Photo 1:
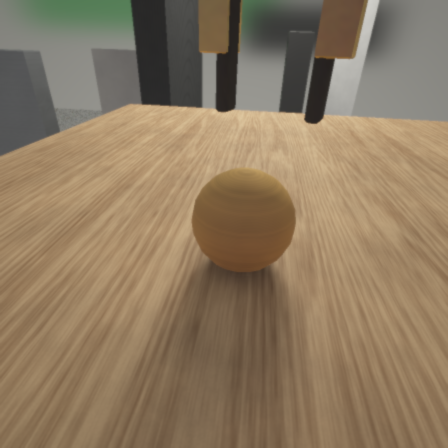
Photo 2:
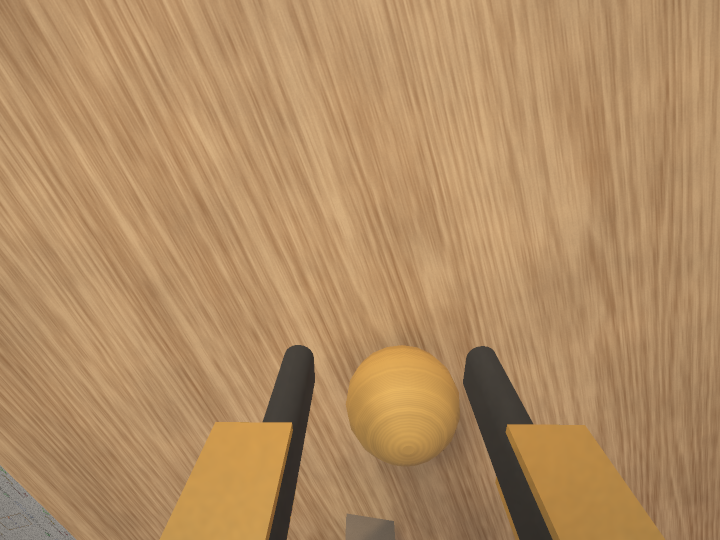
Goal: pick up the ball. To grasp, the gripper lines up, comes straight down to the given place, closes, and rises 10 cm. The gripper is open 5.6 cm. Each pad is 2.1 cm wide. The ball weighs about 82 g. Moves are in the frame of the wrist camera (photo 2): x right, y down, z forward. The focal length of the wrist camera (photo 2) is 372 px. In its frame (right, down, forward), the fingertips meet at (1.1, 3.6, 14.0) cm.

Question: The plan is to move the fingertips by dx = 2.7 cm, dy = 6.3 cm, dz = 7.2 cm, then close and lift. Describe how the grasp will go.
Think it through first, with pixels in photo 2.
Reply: Open fingertips: (377, 444) and (475, 444)
Their height above the table: 4.2 cm
Way in: a finger hits the ball at (374, 454).
Answer: A finger hits the ball on the way in.
